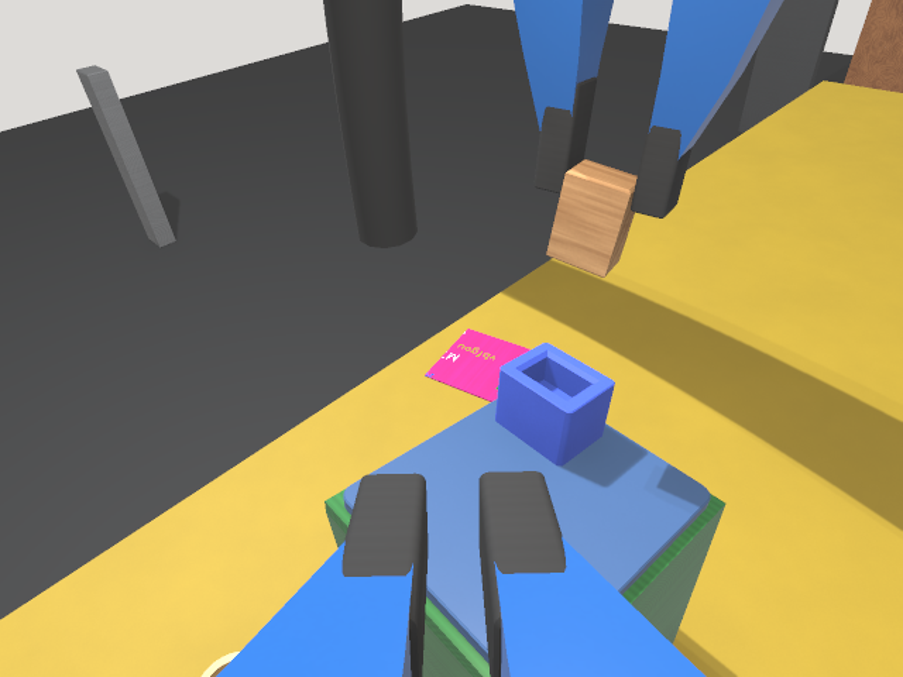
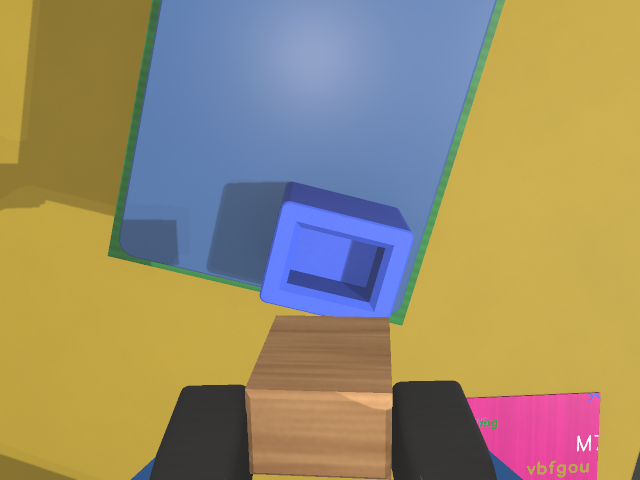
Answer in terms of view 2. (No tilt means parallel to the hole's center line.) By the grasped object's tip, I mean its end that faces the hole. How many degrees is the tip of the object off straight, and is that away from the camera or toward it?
1.8°, away from the camera
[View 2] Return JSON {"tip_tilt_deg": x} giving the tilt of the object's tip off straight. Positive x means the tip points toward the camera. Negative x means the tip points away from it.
{"tip_tilt_deg": -1.8}
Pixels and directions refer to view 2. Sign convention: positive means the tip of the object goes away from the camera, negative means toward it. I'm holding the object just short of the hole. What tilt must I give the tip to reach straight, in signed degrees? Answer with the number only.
-1.8
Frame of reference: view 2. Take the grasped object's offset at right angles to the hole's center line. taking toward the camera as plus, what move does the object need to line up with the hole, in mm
-0.7 mm
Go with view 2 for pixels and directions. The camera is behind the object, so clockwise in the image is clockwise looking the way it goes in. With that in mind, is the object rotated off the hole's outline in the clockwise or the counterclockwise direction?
It's rotated off in the counterclockwise direction.
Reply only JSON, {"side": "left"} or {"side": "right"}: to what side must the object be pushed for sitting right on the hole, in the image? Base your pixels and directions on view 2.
{"side": "right"}
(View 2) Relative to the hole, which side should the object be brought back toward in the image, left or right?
Right
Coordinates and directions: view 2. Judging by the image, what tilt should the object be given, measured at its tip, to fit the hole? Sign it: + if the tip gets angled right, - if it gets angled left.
-5.6°
